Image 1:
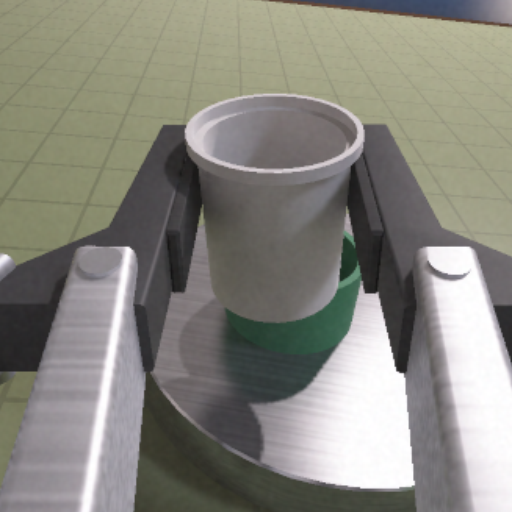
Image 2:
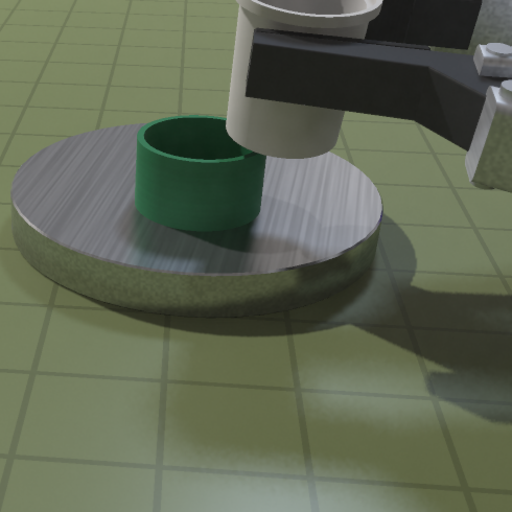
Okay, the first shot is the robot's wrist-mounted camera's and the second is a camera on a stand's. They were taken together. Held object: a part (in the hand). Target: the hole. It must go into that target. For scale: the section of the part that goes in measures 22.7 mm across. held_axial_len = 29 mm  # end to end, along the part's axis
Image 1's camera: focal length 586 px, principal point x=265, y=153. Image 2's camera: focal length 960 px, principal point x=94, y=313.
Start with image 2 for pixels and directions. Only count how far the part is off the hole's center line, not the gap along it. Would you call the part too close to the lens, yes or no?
Yes

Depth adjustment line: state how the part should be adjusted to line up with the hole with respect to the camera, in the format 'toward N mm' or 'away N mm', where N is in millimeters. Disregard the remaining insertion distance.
away 5.4 mm

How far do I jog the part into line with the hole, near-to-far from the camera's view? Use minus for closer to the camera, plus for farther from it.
+5.4 mm

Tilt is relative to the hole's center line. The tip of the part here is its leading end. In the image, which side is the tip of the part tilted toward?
Left

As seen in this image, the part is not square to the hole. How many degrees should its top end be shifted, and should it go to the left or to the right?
3.1 degrees, to the left

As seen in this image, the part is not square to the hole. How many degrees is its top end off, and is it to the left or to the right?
3.1 degrees, to the right

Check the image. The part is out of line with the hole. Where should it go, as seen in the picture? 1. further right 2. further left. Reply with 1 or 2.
2

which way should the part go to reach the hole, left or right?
left

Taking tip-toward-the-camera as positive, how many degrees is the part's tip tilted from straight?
-7.0 degrees
